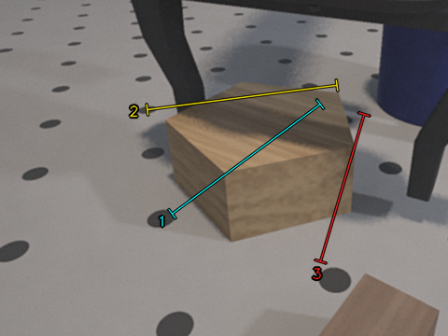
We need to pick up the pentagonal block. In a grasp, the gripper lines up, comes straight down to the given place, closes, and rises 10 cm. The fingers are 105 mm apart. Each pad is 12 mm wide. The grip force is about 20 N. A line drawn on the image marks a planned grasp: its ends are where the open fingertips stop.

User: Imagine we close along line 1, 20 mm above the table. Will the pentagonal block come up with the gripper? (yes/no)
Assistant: yes
